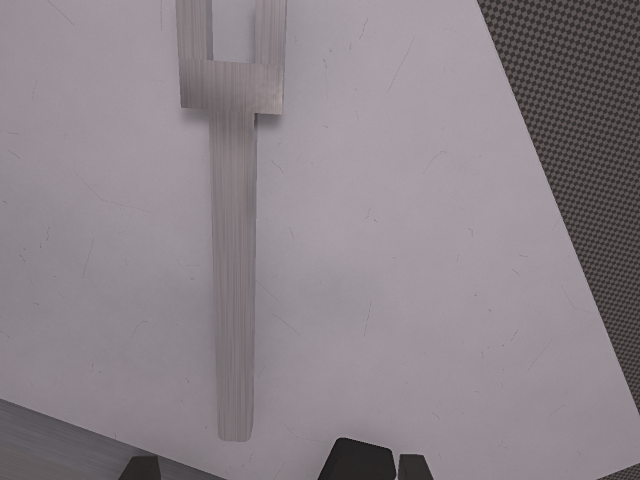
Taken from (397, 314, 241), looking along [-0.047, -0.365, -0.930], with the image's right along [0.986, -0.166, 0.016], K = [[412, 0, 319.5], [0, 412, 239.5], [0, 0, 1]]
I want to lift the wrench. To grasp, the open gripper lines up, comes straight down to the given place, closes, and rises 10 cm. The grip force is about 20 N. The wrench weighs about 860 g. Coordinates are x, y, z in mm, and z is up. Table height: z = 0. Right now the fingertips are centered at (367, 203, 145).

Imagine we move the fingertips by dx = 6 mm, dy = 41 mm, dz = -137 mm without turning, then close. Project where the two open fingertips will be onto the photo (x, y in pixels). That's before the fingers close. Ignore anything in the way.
(229, 211) and (357, 211)

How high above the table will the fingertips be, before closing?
8 mm

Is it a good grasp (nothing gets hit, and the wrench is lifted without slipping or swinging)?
No
